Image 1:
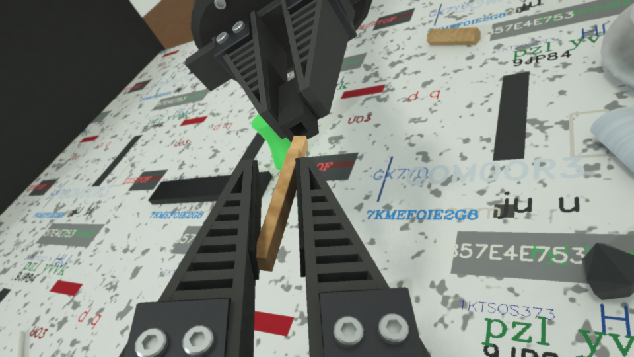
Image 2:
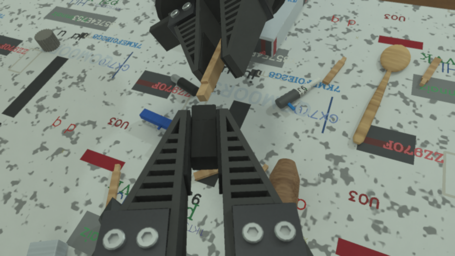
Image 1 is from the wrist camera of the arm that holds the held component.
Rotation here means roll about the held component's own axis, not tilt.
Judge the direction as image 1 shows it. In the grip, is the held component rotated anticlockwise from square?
Yes
